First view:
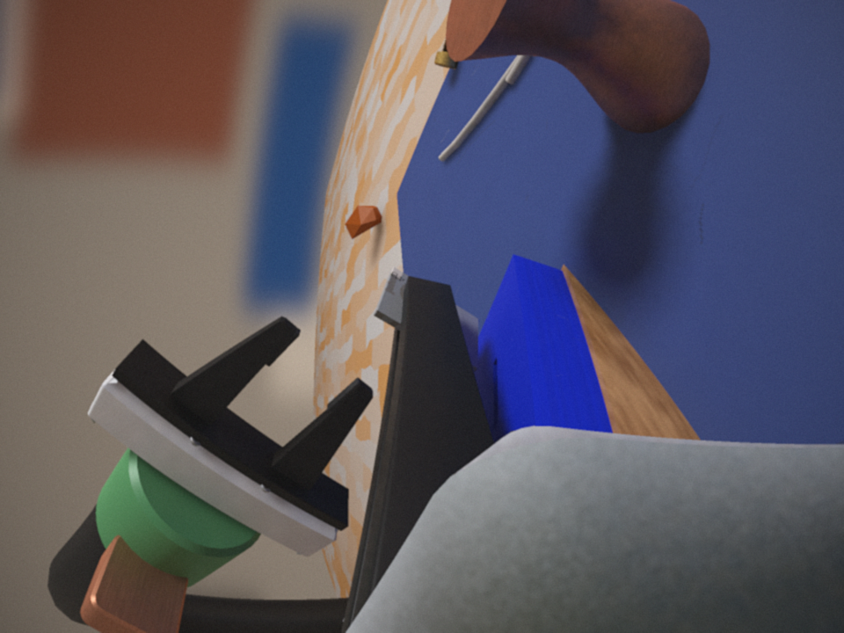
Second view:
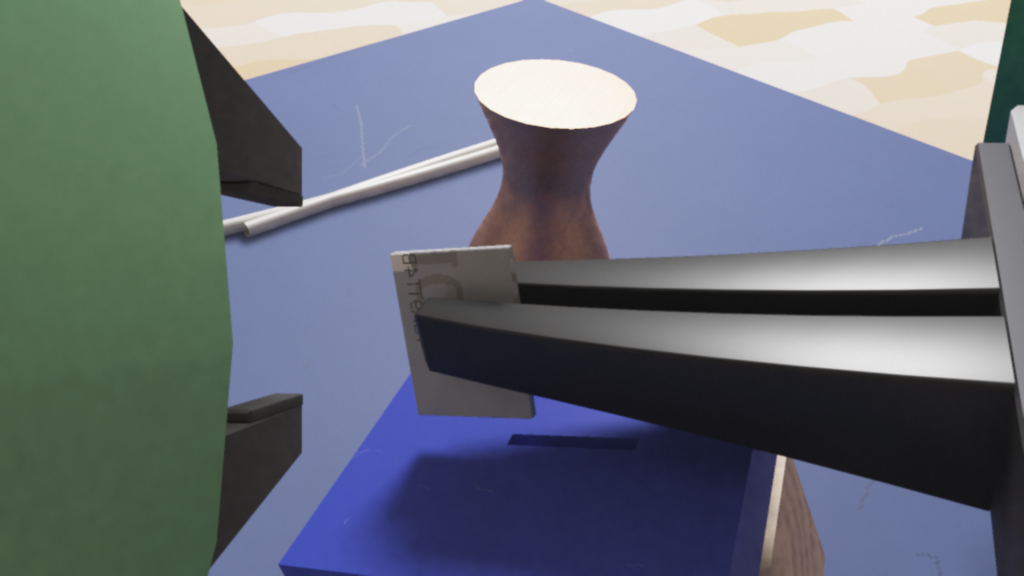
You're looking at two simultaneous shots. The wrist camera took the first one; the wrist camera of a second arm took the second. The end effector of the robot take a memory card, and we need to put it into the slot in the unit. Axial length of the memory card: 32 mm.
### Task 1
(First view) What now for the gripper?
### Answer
Swing the memory card's back end 13.4 degrees toward the bottom of the picture and 11.7 degrees to the far side, pivoting on its leading end. Move the memory card 1.11 cm toward the bottom of the picture and 1.39 cm to the near side. Then push it straight in.
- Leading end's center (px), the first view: (476, 344)
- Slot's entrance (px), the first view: (495, 390)
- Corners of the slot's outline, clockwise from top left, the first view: (496, 356), (498, 421), (493, 429), (493, 364)
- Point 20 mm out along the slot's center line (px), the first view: (423, 370)
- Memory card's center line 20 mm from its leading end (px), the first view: (420, 310)
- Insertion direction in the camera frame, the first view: [0.96, 0.28, 0.04]
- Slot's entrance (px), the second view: (571, 441)
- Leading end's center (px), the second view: (475, 415)
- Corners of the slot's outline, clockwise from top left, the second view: (512, 433), (639, 438), (635, 450), (506, 444)
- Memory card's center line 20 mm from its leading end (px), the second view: (459, 313)
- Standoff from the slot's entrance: 0.58 cm
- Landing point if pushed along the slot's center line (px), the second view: (484, 438)
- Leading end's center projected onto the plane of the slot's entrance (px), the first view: (494, 349)
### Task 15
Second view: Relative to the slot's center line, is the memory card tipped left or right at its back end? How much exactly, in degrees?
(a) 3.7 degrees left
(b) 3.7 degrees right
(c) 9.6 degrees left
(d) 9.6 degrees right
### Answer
d
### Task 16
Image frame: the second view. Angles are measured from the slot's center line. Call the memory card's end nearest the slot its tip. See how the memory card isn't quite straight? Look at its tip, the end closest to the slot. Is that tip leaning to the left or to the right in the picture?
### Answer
Left
